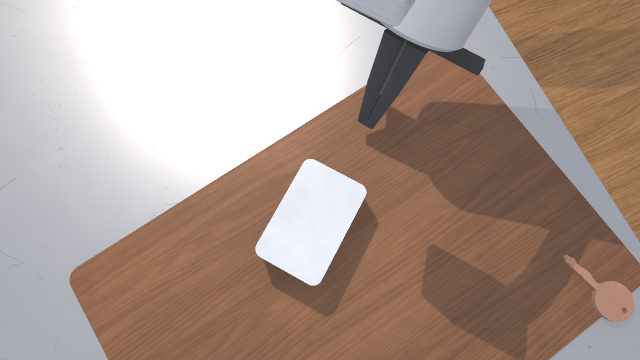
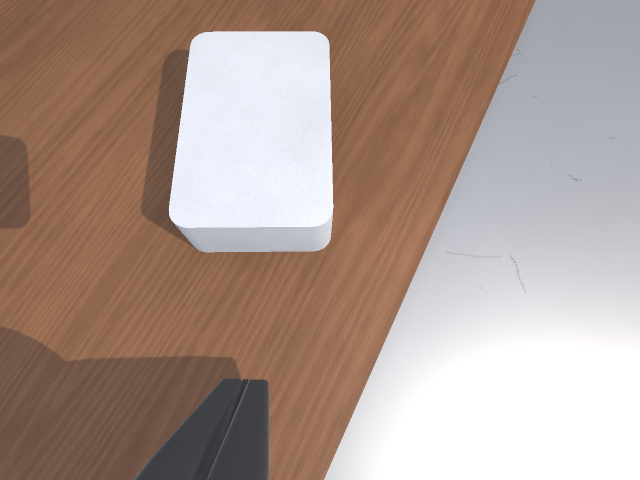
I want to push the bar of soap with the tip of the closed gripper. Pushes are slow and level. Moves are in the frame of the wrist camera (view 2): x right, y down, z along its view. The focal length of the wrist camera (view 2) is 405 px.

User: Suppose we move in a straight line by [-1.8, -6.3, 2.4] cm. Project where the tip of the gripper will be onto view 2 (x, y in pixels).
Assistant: [205, 176]

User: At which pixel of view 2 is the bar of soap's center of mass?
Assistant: [260, 139]

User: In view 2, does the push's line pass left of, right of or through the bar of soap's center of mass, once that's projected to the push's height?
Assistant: Left of it

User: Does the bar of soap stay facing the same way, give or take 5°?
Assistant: No

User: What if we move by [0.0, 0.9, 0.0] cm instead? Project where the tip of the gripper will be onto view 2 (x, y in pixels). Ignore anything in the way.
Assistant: [246, 420]
